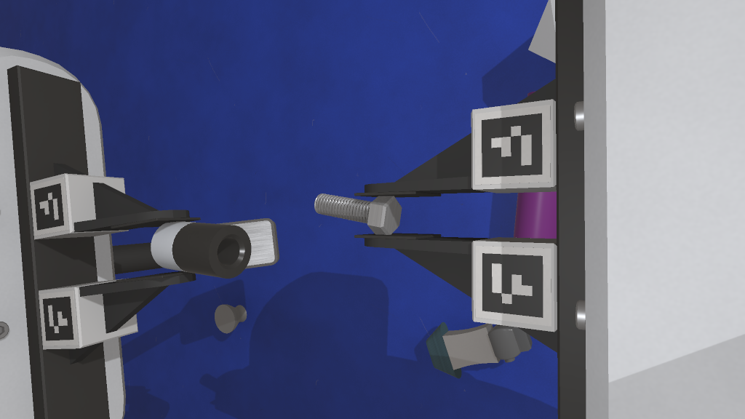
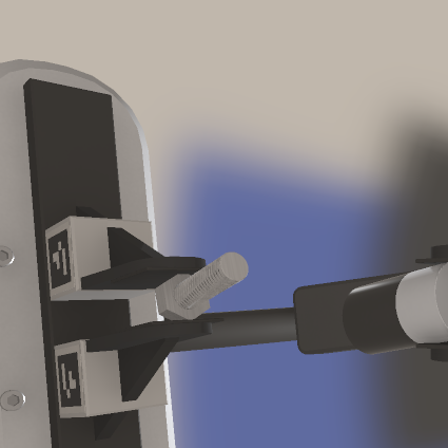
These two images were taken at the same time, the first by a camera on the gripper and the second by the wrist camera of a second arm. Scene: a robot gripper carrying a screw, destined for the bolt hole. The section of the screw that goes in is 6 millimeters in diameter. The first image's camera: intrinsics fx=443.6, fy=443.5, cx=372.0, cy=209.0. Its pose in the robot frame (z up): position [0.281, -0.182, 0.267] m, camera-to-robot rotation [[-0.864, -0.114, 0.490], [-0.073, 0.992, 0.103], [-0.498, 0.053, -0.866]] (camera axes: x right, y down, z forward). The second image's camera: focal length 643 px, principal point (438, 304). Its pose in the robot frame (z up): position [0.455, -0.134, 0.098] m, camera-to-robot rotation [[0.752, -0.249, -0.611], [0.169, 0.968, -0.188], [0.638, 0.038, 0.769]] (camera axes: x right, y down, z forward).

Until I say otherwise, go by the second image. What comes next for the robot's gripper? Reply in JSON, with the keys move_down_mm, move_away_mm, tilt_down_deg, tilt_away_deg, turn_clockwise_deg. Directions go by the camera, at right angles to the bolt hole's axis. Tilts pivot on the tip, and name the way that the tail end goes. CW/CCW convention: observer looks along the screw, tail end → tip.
{"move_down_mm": 17.2, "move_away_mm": 17.7, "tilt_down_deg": -7, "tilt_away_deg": 1, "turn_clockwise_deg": 0}
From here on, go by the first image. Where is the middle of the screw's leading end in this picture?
(320, 203)
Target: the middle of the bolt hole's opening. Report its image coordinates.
(231, 251)
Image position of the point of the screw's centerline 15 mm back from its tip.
(364, 211)
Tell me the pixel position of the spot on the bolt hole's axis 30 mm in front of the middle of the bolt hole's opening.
(324, 262)
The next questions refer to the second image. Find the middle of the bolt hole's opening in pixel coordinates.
(369, 319)
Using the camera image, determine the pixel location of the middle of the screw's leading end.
(235, 265)
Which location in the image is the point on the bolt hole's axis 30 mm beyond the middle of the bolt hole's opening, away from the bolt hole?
(281, 339)
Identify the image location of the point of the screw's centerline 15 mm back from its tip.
(196, 289)
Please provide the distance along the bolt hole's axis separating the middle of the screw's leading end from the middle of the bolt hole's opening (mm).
12 mm
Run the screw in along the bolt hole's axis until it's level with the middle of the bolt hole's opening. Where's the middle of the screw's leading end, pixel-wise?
(271, 252)
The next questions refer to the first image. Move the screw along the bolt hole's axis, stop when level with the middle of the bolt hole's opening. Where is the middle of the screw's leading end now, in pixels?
(288, 202)
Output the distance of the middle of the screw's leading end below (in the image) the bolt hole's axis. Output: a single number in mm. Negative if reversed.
-15
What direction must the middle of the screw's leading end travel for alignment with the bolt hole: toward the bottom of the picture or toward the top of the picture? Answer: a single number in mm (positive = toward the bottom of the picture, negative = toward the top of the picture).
+15
